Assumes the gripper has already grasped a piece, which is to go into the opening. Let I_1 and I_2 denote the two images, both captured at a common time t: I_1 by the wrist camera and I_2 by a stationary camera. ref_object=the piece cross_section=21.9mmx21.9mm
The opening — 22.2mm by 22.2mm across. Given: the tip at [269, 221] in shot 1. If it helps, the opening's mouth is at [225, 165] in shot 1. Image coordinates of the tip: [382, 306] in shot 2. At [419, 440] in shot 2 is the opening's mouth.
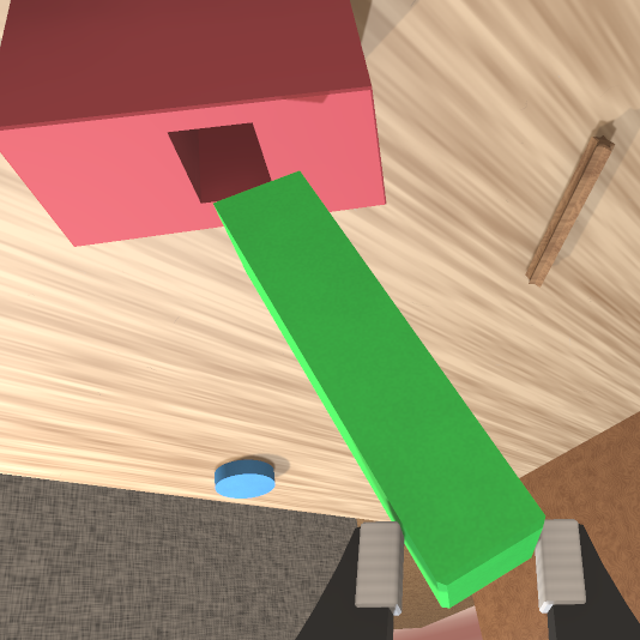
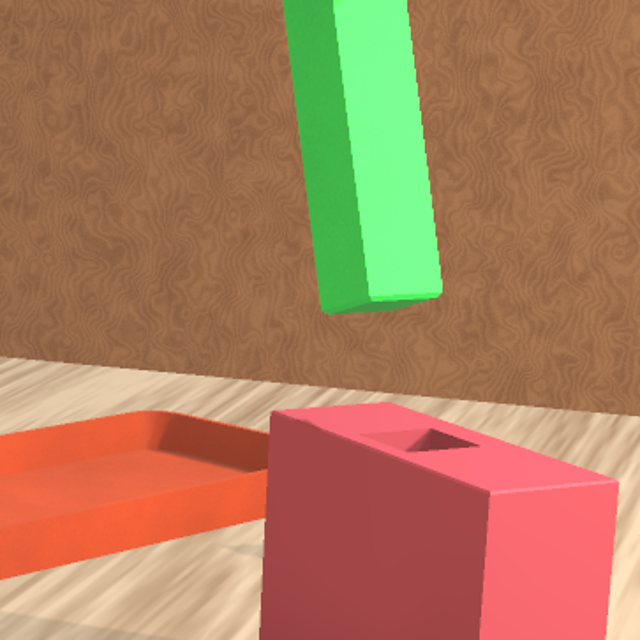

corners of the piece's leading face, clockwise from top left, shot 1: [217, 202], [294, 173], [314, 237], [247, 264]
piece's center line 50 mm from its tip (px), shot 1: [358, 358]
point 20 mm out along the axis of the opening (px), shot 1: [228, 213]
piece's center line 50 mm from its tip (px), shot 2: [357, 108]
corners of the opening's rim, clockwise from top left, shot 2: [358, 434], [431, 428], [482, 446], [407, 452]
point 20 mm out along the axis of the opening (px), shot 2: [424, 361]
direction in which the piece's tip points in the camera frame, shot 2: [0.12, 0.99, -0.02]
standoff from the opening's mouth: 32.1 mm
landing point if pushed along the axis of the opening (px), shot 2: [374, 432]
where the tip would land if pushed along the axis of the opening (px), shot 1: [261, 141]

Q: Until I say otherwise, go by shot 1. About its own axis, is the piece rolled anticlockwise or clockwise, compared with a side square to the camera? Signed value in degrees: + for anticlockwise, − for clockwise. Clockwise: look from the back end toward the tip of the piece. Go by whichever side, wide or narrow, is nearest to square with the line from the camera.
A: -10.1

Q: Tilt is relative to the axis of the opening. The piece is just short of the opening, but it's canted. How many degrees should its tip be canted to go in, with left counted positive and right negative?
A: -17.8°

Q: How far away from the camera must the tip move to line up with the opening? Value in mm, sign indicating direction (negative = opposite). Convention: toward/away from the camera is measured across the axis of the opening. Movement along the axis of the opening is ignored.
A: +8.4

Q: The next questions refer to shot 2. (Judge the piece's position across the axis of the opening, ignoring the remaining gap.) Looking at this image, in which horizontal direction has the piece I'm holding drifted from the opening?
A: To the left.

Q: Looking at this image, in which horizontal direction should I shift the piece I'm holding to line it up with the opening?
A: To the right.
